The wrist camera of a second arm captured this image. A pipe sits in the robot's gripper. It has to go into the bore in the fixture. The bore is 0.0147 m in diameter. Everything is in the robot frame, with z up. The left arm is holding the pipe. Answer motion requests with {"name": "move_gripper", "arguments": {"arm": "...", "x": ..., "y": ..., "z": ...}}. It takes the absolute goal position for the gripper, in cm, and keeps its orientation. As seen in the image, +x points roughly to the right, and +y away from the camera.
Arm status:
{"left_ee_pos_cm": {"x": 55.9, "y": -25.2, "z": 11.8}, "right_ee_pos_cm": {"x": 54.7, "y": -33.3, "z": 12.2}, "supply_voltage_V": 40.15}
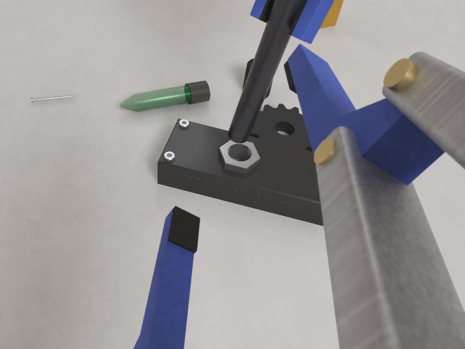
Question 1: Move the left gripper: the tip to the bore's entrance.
{"name": "move_gripper", "arguments": {"arm": "left", "x": 56.2, "y": -24.8, "z": 10.0}}
